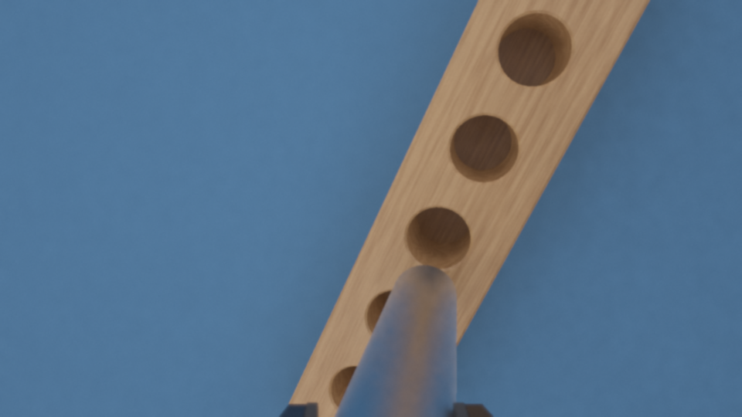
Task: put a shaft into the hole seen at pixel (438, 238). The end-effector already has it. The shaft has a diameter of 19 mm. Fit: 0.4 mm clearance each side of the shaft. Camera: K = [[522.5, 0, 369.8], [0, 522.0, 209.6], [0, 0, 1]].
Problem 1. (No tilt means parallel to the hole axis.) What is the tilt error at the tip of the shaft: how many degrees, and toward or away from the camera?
5° away from the camera
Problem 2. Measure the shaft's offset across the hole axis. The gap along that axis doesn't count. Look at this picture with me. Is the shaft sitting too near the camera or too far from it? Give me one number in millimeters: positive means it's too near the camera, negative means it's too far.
-15 mm
